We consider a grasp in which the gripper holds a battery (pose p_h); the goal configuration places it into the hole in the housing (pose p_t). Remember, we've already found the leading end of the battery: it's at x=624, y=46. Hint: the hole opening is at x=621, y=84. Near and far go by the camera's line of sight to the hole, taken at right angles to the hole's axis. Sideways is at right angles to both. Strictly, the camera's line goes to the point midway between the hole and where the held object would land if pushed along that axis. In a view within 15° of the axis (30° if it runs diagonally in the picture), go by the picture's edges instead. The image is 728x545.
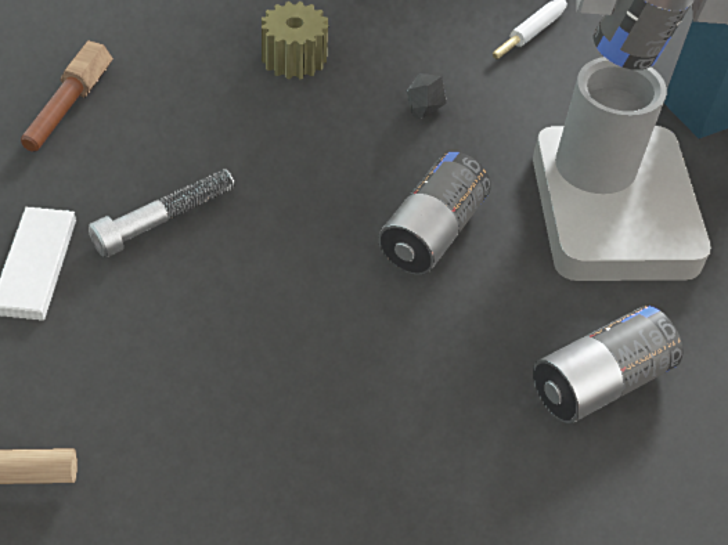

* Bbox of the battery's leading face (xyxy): [592, 23, 656, 70]
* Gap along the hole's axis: 20 mm
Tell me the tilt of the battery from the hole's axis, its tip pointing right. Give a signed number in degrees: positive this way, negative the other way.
-11
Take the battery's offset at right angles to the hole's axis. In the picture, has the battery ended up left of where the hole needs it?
Yes
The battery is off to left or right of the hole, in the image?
Left
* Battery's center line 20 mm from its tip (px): x=649, y=5
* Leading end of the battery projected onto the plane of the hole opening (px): x=612, y=87
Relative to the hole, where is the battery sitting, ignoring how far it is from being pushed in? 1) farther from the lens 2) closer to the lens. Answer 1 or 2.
2
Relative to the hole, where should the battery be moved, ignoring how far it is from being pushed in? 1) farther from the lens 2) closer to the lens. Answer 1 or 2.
1
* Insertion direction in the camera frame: [0.00, 0.60, 0.80]
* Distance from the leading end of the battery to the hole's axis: 5 mm
